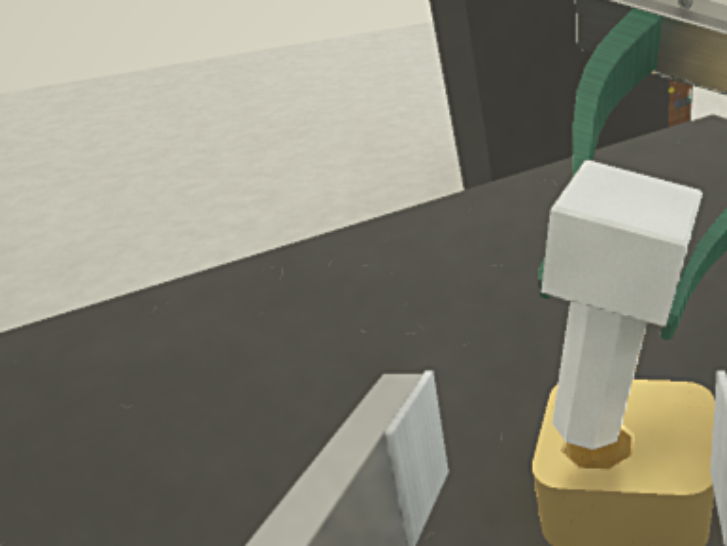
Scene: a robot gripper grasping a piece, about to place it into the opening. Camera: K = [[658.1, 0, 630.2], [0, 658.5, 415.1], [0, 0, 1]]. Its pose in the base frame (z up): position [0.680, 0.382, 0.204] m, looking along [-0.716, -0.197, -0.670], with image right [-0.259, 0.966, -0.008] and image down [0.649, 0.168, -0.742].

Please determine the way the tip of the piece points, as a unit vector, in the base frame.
[0.05, -0.19, -0.98]
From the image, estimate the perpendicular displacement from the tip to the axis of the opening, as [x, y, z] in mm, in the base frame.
[-6.3, 1.2, 0.0]
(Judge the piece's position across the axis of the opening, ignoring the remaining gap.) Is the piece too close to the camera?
Yes.
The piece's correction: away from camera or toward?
Away from the camera.
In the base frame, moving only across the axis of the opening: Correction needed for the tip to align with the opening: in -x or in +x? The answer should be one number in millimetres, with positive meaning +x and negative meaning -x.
-6
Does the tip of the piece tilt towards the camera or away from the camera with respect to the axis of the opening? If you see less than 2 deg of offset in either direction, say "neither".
neither
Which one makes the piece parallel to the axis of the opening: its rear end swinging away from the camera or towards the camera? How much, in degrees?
Away, 1.1 deg
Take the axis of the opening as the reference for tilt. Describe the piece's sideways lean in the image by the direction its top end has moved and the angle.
Right, 11.1°
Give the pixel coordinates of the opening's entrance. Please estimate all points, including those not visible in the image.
(598, 442)
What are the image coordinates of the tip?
(587, 423)
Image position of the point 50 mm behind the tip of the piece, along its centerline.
(612, 300)
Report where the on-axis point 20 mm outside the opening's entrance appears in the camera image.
(595, 401)
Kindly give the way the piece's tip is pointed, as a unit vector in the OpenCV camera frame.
[-0.19, 0.73, 0.66]
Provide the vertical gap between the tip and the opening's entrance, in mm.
15 mm
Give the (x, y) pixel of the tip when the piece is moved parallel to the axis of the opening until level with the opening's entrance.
(589, 454)
